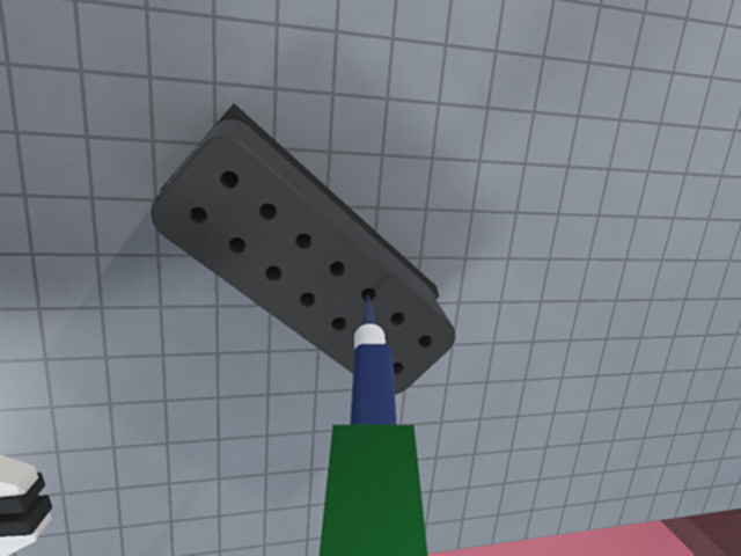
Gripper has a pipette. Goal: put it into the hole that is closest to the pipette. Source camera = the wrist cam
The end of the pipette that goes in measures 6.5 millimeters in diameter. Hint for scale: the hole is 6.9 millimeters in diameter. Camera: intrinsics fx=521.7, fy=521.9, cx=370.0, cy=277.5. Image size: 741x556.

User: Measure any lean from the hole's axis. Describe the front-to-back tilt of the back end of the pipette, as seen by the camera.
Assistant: Leaning toward the camera
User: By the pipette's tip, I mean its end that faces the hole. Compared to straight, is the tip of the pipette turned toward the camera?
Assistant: No
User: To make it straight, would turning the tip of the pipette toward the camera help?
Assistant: Yes
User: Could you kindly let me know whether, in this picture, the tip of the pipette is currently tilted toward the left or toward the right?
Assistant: The tip is tilted toward the right.
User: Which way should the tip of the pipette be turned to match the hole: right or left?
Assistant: Left
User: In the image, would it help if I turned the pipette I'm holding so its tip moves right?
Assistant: No
